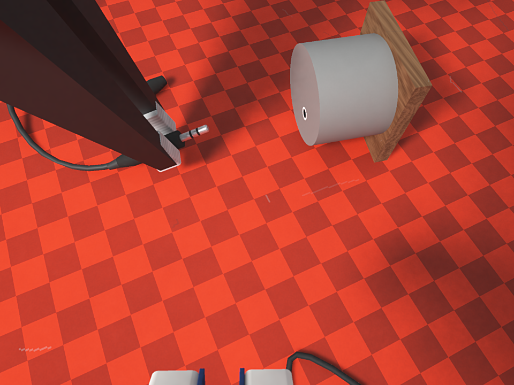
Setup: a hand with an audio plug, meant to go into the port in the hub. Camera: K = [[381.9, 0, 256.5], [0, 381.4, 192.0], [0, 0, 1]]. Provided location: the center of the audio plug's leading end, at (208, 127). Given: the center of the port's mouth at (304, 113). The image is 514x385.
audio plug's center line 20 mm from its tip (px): (169, 143)
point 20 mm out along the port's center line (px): (262, 120)
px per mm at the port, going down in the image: 2.2
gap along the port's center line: 44.9 mm
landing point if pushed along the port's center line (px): (304, 112)
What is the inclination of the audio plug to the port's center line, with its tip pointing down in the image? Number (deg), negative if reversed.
-12
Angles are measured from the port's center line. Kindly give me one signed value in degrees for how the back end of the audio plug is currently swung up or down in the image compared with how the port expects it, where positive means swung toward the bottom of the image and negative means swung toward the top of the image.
+12°
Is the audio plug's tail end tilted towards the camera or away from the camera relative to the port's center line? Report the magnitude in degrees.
18° away
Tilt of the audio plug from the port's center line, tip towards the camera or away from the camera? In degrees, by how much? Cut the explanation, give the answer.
18° towards
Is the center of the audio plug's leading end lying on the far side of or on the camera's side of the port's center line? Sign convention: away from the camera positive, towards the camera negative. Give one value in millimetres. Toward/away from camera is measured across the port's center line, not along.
-0.7
